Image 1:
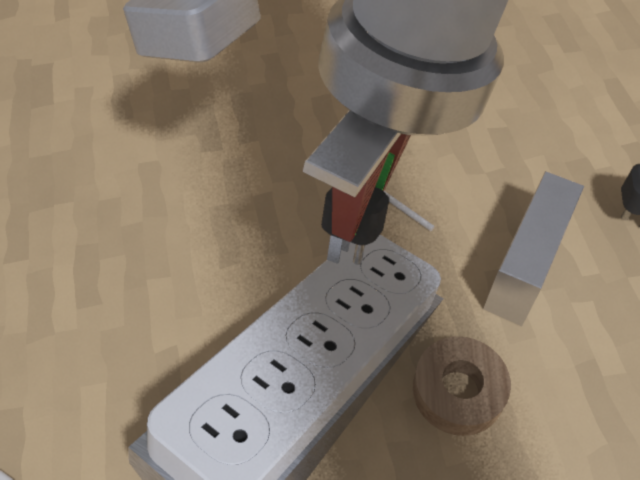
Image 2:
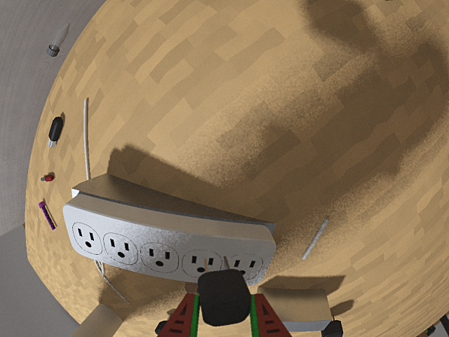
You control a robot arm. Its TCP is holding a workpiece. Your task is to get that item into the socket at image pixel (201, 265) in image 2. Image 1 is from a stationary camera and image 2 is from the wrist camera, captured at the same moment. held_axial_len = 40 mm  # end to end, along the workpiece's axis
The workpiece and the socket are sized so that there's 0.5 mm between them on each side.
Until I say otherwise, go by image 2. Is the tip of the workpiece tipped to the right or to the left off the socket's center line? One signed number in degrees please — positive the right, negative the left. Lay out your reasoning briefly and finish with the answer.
Tip at (215, 266)
30 mm back along its center line: (223, 299)
If it were straight, that would be at (217, 303)
The difference has a component of 6.5 px to the right
At about 1.85 px/mm, that's 6.5 / 1.85 = 3.5 mm
Its tail end leans asin(3.5 / 30) = 7° that way, so its tip points to the left
Final answer: -7
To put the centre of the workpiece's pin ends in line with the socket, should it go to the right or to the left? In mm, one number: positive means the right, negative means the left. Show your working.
Tip at (215, 266), socket at (201, 265)
Gap along the axis ≈ 15.3 mm
Pushed straight in, it lands at (214, 251)
Its miss has a component of 13.0 px to the right
Scale that way ≈ 1.33 px/mm
Offset = 13.0 / 1.33 = 9.8 mm
Final answer: -9.8
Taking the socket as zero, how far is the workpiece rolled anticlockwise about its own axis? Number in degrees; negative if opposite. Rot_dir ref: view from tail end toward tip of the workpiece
11
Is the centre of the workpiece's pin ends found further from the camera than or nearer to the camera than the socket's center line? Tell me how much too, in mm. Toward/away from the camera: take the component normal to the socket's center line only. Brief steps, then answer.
Image 2: tip at (215, 266), socket at (201, 265)
Image 1: tip at (346, 259), socket at (357, 302)
Let g be the gap along the axis, d the offset away from image 2's camera, and s the offset to the right in image 2
s ≈ 9.7 mm
In image 2 it looks 0.5 mm out along the axis: 0.73 g + 0.69 d - 0.03 s = 0.5
In image 1 it looks -12.2 mm across the axis (right is positive): 0.97 d + 0.24 s = -12.2
Solving: g = 15.2 mm, d = -15.0 mm
Final answer: 15.0 mm nearer
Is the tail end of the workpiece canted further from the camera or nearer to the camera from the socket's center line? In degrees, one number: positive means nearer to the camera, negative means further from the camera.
6
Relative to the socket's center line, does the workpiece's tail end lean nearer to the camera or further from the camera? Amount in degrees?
6 deg nearer
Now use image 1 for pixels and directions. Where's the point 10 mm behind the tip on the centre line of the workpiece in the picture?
(349, 243)
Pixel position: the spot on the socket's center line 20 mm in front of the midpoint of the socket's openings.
(366, 276)
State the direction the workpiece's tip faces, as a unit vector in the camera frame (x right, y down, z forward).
[-0.12, 0.83, 0.55]
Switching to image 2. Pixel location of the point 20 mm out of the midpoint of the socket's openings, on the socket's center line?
(201, 284)
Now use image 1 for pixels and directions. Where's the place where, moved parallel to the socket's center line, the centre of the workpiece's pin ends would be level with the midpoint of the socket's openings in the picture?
(341, 279)
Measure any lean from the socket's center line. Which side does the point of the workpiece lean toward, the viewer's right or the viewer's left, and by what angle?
The viewer's right, 4°
